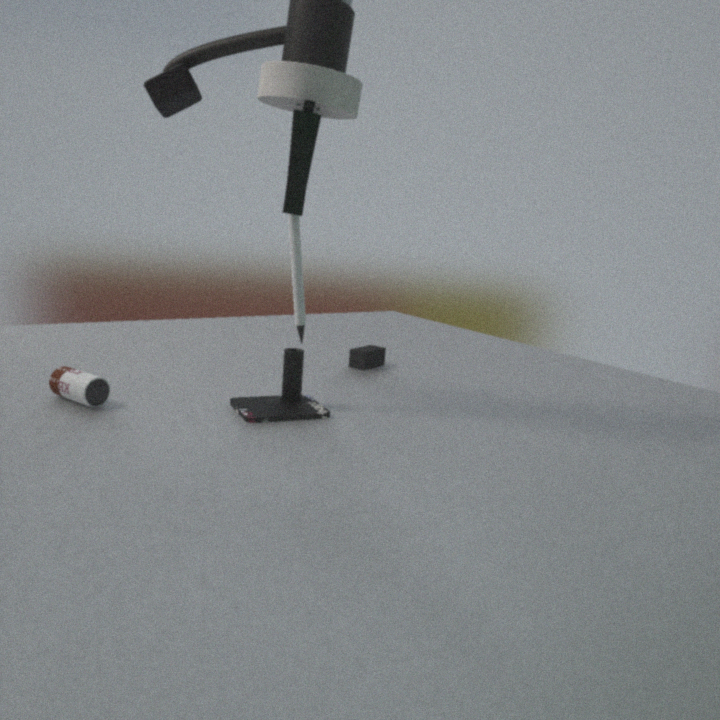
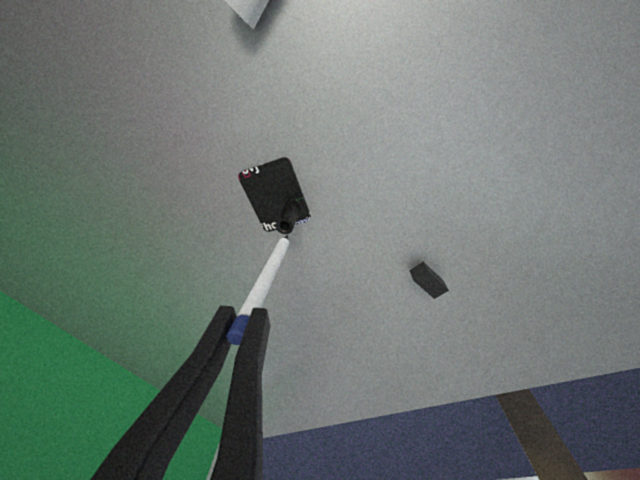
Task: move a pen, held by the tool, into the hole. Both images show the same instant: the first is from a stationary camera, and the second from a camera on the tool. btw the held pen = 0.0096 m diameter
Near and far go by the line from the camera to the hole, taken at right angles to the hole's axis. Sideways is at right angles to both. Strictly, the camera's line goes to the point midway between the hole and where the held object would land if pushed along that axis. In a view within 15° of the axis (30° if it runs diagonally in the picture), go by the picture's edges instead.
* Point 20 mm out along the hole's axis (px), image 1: (295, 328)
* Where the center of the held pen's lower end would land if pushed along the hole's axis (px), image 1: (301, 349)
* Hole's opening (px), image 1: (294, 350)
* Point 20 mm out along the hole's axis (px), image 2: (279, 236)
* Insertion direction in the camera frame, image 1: [-0.08, 0.97, 0.22]
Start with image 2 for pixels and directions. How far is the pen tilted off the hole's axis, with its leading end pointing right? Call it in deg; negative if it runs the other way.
3
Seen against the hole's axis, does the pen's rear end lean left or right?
Left
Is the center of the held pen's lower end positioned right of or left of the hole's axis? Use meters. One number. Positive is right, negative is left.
0.0063
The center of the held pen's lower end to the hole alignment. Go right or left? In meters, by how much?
0.0063 m left
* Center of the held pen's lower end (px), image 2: (287, 235)
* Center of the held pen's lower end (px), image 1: (301, 343)
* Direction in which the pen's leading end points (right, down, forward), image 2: [0.07, -0.41, 0.91]
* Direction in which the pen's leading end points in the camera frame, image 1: [0.04, 0.97, 0.24]
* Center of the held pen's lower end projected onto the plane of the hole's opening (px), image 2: (288, 232)
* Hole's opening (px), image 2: (284, 226)
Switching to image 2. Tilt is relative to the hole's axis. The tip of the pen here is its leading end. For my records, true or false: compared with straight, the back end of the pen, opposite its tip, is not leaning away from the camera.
True
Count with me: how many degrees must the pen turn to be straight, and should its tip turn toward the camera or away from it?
6 degrees, toward the camera.
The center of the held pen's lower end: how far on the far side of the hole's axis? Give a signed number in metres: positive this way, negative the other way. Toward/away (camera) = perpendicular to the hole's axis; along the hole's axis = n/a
0.0046
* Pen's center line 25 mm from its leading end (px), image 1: (300, 316)
